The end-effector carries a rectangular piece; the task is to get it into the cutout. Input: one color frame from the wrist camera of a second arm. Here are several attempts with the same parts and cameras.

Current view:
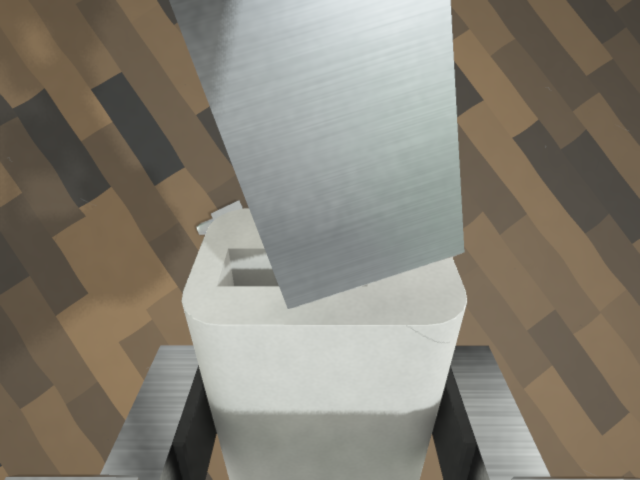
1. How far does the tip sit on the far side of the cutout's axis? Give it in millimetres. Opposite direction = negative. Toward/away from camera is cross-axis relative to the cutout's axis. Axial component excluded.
-11.0

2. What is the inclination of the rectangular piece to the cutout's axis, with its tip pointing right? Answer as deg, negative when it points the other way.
+13

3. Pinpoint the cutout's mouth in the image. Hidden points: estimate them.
(293,266)

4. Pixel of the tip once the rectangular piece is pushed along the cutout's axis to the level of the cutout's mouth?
(363,308)

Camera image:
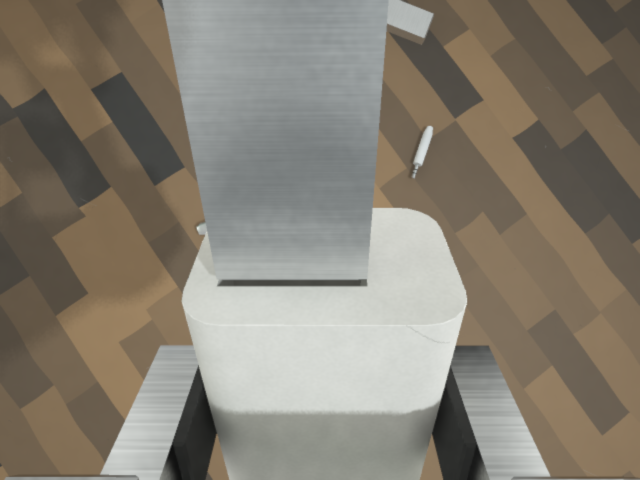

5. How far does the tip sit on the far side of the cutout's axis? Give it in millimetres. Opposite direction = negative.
+0.1

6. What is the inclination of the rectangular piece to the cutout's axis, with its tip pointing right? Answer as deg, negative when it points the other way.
0

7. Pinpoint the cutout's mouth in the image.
(293,266)

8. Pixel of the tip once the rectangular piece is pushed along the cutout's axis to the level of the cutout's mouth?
(293,266)

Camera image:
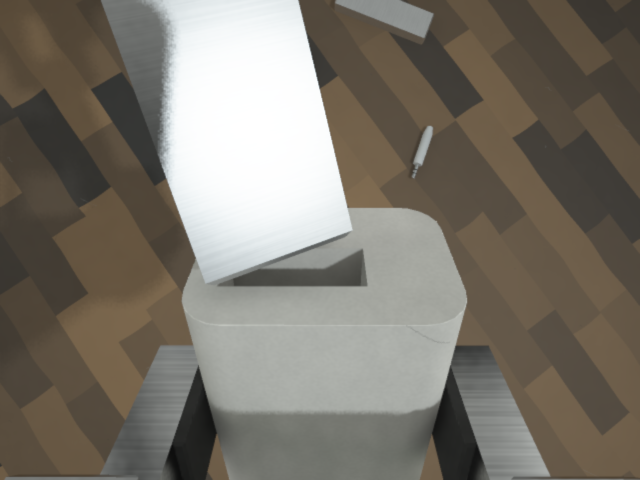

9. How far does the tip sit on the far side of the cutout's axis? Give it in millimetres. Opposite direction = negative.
-0.9

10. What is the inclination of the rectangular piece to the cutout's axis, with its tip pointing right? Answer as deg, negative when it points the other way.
+12

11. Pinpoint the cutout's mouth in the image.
(293,266)

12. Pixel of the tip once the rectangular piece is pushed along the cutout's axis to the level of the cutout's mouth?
(277,270)

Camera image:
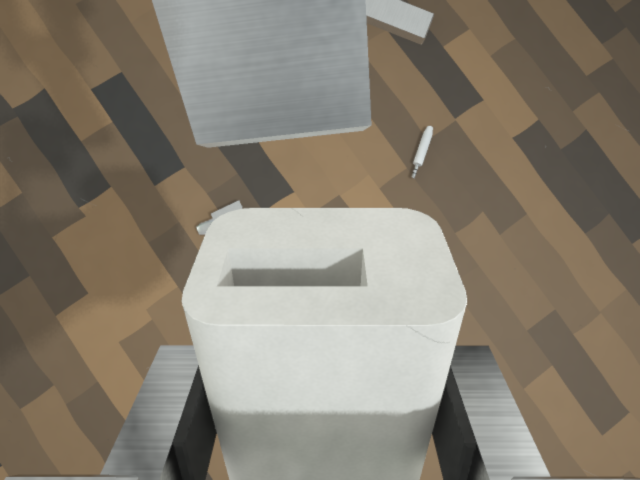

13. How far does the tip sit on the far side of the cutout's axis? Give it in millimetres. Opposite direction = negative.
+4.2

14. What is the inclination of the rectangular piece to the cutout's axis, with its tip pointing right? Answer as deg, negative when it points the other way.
+6

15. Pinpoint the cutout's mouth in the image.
(293,266)

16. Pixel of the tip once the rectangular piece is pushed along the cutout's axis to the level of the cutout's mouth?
(293,253)

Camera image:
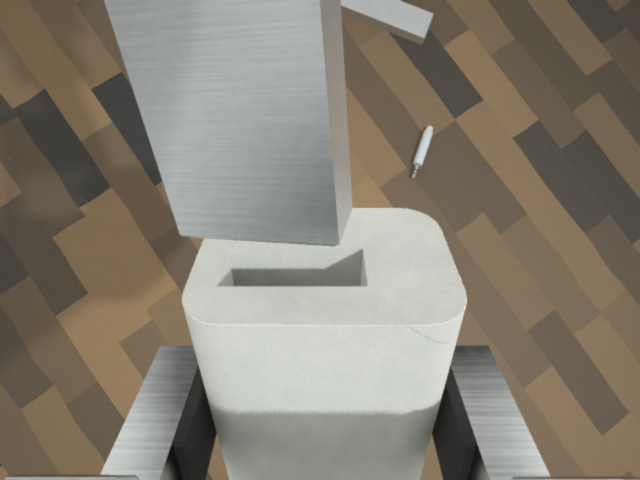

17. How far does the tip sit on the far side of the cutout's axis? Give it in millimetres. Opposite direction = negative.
-2.9

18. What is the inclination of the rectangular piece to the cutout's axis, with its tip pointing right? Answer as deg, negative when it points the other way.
+5

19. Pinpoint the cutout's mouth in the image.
(293,266)

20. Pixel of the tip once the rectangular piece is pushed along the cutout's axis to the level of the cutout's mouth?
(273,277)

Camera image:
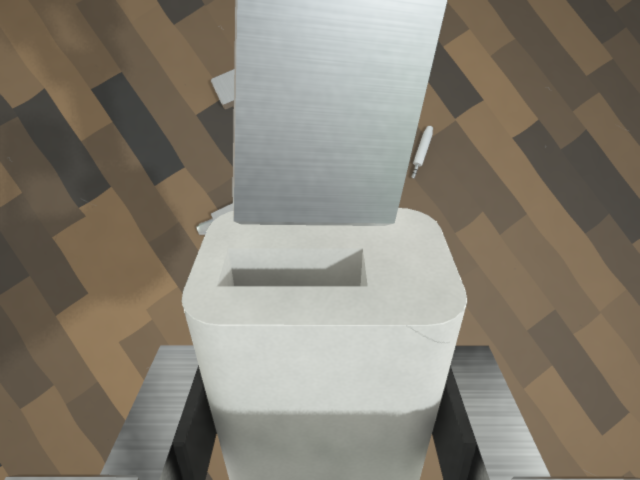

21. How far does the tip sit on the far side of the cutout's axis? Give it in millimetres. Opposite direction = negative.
+0.2

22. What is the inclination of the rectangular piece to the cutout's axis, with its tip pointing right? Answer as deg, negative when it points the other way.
-7

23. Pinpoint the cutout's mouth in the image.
(293,266)

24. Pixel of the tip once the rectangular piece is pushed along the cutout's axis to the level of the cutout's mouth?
(312,265)

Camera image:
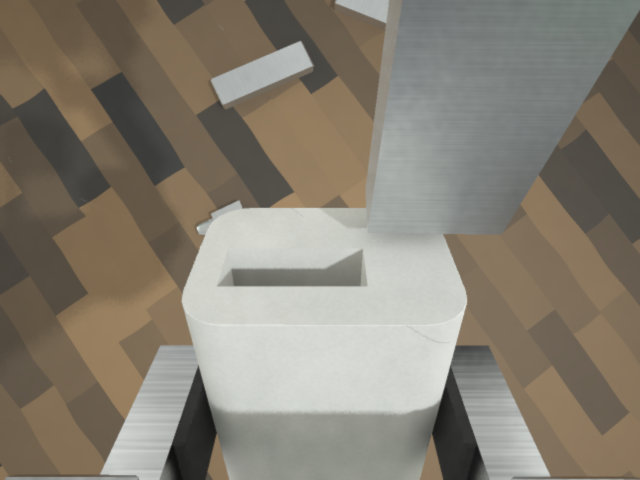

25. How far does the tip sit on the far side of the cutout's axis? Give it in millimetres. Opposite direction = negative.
+16.1

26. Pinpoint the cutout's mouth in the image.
(293,266)

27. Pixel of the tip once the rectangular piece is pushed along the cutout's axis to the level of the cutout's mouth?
(427,228)
